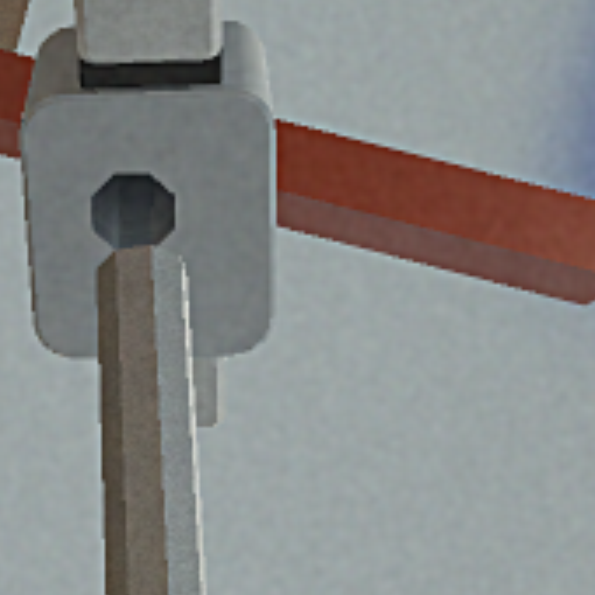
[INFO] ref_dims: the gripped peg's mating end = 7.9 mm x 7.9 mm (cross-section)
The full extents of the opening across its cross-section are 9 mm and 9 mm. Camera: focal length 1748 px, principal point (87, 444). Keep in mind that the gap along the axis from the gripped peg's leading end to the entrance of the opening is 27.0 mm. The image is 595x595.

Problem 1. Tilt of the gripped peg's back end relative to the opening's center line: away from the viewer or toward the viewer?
away
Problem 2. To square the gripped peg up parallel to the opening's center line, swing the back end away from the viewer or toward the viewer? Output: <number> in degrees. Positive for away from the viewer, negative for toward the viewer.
-30
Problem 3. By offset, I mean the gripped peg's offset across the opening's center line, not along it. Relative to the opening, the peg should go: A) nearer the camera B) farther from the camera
B
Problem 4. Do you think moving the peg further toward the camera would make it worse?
Yes
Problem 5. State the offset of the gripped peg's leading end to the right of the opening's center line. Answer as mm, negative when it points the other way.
1
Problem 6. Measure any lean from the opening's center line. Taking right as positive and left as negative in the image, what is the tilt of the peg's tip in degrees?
-4°
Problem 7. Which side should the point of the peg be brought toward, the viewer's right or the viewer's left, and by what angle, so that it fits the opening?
The viewer's right, 4°
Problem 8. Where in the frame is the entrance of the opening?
(133, 212)
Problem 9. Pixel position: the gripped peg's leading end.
(141, 272)
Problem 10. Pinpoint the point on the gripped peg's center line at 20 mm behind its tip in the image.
(150, 460)
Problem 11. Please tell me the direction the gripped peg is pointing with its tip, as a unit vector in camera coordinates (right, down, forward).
[-0.02, -0.87, 0.50]
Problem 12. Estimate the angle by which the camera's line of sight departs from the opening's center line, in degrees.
22
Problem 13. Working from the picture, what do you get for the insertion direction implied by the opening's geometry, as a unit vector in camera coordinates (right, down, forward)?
[0.04, -0.50, 0.87]
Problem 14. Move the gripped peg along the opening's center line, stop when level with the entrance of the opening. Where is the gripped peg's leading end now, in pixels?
(145, 166)
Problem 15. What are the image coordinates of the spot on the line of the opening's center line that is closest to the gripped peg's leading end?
(127, 323)
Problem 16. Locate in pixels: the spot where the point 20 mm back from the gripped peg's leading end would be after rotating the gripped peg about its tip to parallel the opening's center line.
(137, 372)
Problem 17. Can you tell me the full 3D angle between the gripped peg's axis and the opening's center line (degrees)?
30
